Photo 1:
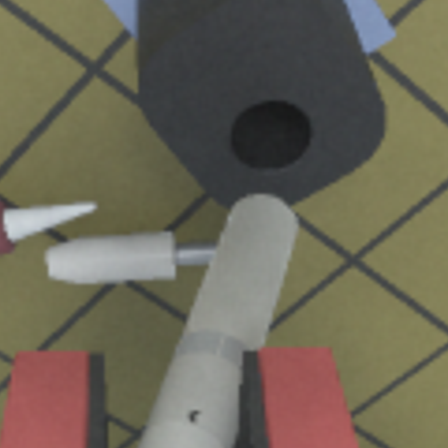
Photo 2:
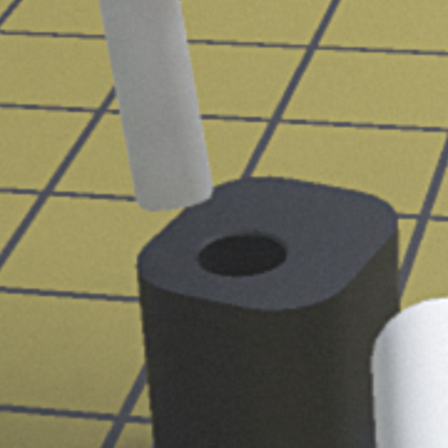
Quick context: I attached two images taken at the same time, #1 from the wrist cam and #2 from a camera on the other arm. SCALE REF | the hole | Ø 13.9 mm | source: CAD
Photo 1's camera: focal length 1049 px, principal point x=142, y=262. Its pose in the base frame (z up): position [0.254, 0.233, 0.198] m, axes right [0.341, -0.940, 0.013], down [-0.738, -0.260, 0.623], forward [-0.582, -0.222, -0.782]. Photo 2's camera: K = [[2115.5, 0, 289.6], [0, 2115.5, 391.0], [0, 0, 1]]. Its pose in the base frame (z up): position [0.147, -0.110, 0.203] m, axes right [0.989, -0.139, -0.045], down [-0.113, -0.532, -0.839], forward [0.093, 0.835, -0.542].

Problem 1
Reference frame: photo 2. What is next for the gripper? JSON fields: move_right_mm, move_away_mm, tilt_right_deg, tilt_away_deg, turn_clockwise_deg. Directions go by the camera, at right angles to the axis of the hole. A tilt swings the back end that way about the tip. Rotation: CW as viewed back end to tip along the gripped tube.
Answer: {"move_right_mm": 9.4, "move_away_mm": 2.4, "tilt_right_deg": 6, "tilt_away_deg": -16, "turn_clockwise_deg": 0}
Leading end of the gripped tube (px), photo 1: x=264, y=220
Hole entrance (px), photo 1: x=271, y=138
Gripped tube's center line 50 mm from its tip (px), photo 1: x=192, y=427
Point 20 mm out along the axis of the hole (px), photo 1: x=285, y=205
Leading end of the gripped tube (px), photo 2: x=176, y=201
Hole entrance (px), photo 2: x=241, y=253
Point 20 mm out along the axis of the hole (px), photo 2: x=234, y=136
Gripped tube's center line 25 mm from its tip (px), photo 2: x=146, y=38
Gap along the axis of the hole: 11 mm
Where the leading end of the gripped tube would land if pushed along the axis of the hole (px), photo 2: x=181, y=265
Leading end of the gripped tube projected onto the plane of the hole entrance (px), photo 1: x=257, y=184
